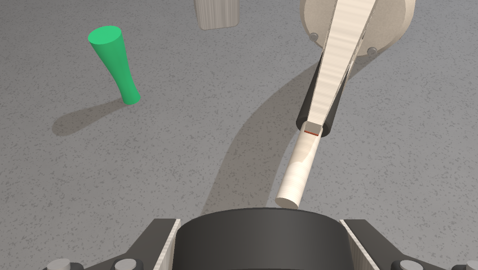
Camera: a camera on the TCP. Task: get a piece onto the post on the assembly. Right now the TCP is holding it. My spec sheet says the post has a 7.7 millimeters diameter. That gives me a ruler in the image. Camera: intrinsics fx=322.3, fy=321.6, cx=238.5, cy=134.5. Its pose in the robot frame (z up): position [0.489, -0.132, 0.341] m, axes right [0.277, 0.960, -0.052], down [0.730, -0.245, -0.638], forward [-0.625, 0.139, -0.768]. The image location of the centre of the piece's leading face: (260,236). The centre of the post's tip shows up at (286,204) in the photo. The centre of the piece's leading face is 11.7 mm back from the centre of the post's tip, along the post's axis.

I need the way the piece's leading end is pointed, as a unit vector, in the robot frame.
[-0.95, 0.29, 0.10]
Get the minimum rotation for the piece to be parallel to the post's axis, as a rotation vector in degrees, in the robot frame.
[-3, -2, -22]
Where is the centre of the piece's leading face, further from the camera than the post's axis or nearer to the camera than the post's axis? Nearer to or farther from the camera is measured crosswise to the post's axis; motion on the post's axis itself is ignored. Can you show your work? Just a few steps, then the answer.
Leading end at (260,236), post at (286,204)
Gap along the axis ≈ 11.7 mm
Pushed straight on, it lands at (272,203)
Its miss has a component of 4.5 px further from the camera
Scale that way ≈ 1.28 px/mm
Offset = 4.5 / 1.28 = 3.5 mm
So: Further
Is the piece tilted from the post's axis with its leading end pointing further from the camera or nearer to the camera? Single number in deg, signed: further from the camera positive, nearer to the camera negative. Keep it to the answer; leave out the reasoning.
-1
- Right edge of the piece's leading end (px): (343,238)
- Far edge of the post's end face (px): (284,208)
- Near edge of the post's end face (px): (288,199)
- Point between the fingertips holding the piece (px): (259,247)
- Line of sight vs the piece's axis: 74 degrees
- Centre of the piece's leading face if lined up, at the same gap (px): (274,238)
